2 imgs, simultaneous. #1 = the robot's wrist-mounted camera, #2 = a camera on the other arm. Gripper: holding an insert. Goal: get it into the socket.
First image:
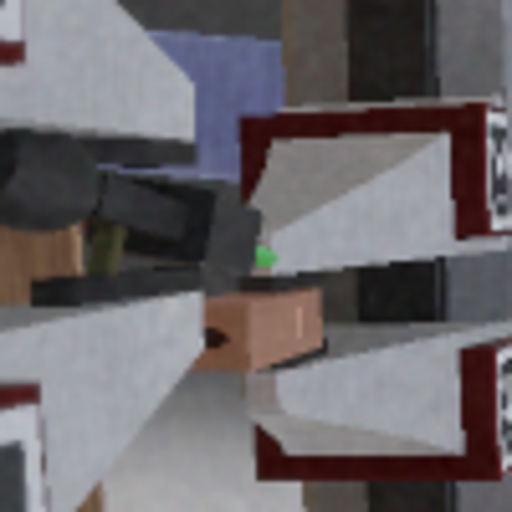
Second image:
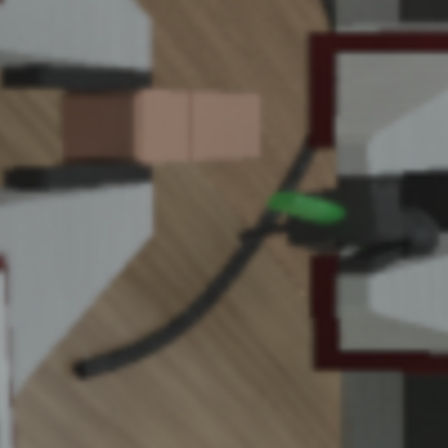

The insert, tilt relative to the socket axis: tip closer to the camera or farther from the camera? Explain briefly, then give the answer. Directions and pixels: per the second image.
Tip at (282, 200)
30 mm back along its center line: (373, 227)
If it were straight, that would be at (381, 186)
The difference has a component of 9.8 px farther from the camera
At about 8.02 px/mm, that's 9.8 / 8.02 = 1.2 mm
Its back end leans asin(1.2 / 30) = 2° that way, so its tip points closer to the camera
=> Closer

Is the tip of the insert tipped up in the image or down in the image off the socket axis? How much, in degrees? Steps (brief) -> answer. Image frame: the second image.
Tip at (282, 200)
30 mm back along its center line: (373, 227)
If it were straight, that would be at (381, 186)
The difference has a component of 39.9 px down in the image
At about 8.5 px/mm, that's 39.9 / 8.5 = 4.7 mm
Its back end leans asin(4.7 / 30) = 9° that way, so its tip points up in the image
=> 9 degrees up

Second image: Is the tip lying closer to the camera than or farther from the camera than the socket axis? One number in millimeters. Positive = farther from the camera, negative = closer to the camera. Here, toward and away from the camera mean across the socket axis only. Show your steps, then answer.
The second image: tip at (282, 200), socket at (222, 125)
The first image: tip at (260, 256), socket at (207, 338)
Let g be the gap along the axis, d the offset away from the second image's camera, and s the offset downward in the second image
s ≈ 7.6 mm
In the second image it looks 5.7 mm out along the axis: 0.43 g - 0.9 d + 0.06 s = 5.7
In the first image it looks -6.4 mm out along the axis: 0.36 g + 0.9 d - 0.26 s = -6.4
Solving: g = 1.0 mm, d = -5.3 mm
=> -5.3
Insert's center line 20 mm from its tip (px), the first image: (170, 225)
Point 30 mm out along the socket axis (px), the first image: (65, 374)
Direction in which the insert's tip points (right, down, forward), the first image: [0.15, 0.15, 0.98]
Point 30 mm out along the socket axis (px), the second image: (332, 125)
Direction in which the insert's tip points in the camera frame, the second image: [-0.24, -0.15, -0.96]
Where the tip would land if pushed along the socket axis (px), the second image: (277, 200)
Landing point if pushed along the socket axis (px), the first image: (263, 256)

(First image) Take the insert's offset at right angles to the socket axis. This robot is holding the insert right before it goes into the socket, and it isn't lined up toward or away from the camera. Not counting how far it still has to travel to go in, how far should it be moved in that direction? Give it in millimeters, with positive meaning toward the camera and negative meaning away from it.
-6.9 mm

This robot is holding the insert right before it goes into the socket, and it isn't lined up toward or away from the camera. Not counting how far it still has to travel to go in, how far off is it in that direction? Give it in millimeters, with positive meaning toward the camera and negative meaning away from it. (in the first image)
+6.9 mm
